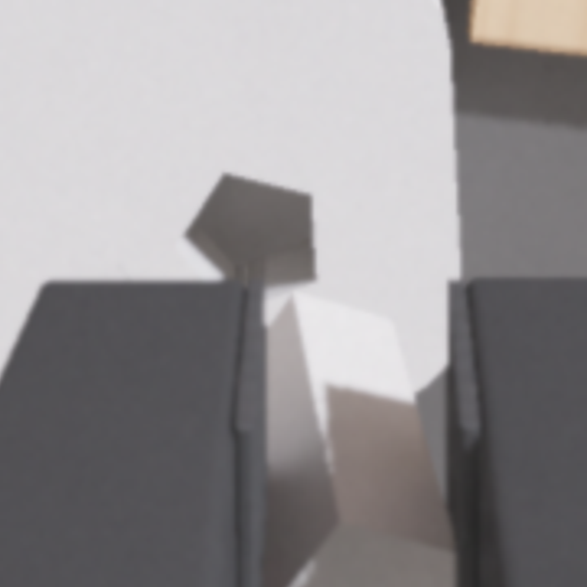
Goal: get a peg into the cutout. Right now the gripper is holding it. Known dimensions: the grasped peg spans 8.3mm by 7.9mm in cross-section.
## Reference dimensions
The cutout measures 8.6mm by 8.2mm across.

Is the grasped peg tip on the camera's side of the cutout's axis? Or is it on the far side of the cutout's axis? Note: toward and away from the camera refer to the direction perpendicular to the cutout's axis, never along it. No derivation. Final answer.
Camera's side

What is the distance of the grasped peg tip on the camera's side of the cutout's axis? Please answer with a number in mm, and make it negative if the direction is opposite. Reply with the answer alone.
+1.3

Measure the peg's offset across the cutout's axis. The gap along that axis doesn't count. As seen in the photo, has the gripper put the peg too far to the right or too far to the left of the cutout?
It has put it too far to the right.

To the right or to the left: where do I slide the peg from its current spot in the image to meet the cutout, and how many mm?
To the left, 3.6 mm

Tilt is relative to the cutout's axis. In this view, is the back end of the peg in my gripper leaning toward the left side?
No

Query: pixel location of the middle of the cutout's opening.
[252, 241]

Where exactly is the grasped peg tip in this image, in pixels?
[321, 370]

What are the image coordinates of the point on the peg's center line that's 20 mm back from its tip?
[349, 500]

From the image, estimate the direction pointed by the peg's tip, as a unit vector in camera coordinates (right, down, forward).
[-0.06, -0.25, 0.97]

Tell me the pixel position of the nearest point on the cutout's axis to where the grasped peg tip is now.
[250, 396]

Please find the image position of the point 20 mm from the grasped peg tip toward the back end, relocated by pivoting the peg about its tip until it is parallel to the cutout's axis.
[327, 504]

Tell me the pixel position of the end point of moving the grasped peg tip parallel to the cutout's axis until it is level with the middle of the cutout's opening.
[313, 218]
